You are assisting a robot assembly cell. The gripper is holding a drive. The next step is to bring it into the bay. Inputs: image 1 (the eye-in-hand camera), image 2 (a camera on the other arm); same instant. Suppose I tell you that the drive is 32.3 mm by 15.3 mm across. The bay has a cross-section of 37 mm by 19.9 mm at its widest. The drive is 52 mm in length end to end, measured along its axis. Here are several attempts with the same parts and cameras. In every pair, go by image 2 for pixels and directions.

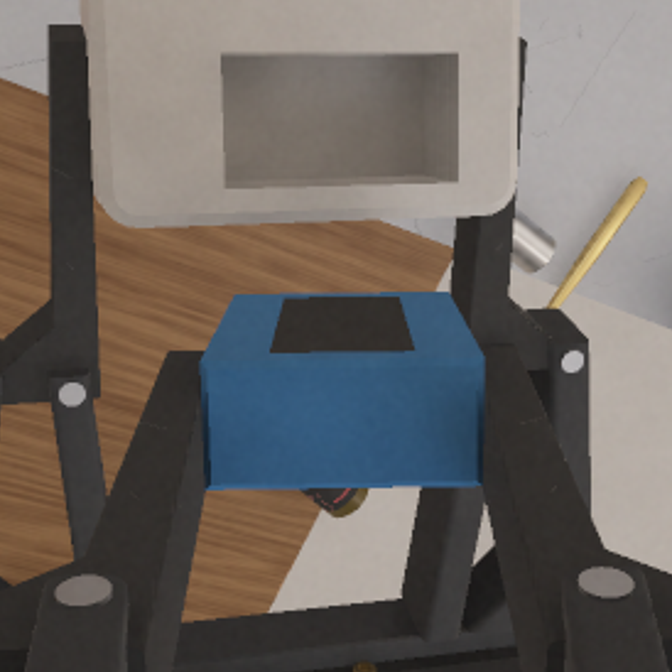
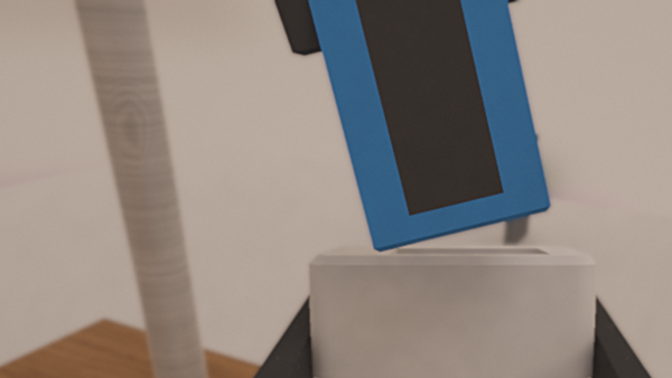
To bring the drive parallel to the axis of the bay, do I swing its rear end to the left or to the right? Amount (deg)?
Right, 14°
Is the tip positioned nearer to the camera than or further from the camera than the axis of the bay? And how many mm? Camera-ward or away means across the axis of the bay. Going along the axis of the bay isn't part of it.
Nearer, 33.1 mm
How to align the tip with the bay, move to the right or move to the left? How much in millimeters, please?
Right, 1.4 mm
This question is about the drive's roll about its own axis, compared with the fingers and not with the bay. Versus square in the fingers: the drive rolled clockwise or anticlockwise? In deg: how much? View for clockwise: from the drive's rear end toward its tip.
0°
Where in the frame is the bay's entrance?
(468, 251)

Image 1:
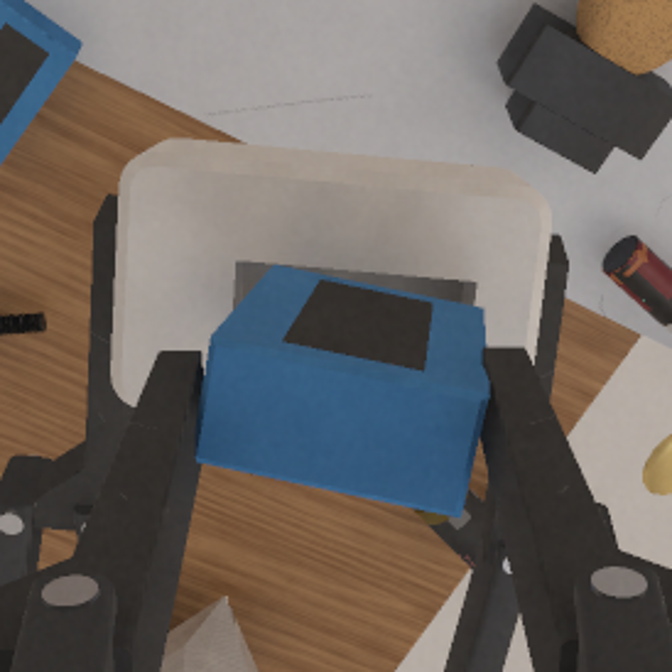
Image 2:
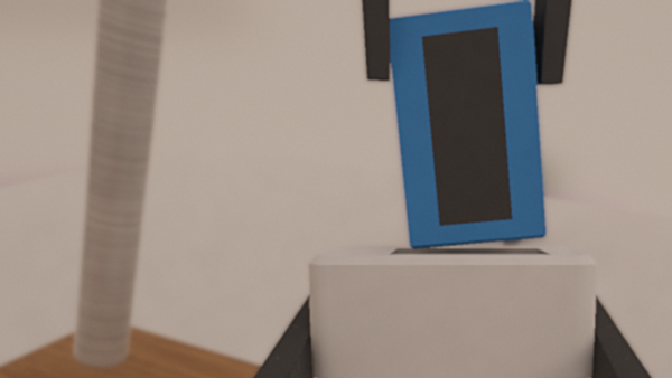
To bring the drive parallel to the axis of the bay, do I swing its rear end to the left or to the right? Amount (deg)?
Right, 5°
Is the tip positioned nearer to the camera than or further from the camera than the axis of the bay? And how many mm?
Further, 1.0 mm
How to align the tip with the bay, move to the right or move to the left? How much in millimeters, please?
Left, 2.6 mm
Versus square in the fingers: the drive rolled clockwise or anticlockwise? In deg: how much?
Clockwise, 12°
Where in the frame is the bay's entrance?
(468, 251)

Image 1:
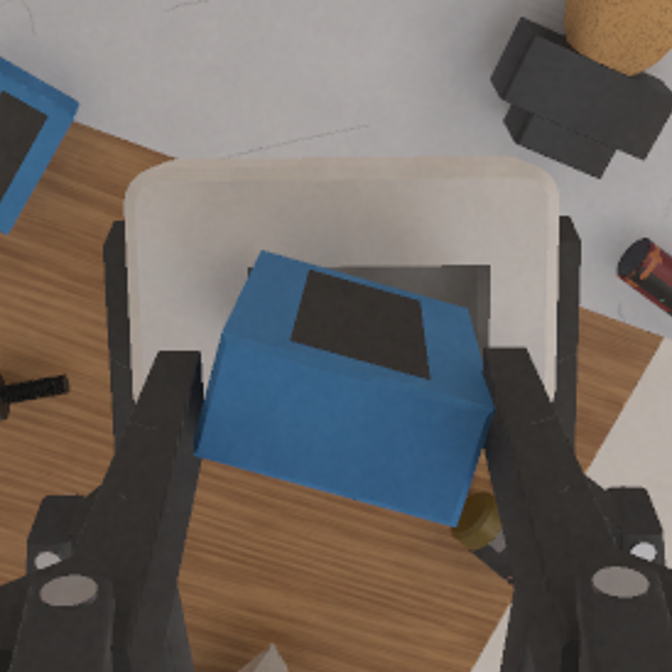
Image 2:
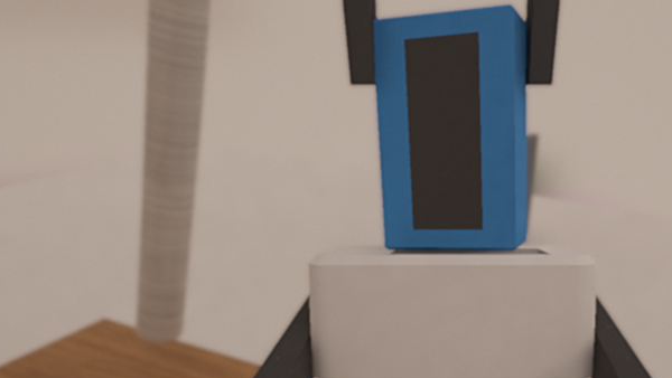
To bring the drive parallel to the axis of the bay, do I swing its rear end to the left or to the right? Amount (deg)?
Right, 2°
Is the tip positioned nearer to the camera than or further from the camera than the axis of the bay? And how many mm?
Further, 1.0 mm
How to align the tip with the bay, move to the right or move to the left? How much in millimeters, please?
Right, 2.8 mm
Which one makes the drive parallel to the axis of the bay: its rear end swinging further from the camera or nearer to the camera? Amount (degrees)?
Further, 4°
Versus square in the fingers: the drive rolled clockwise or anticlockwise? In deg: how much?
Clockwise, 17°
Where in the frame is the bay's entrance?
(468, 251)
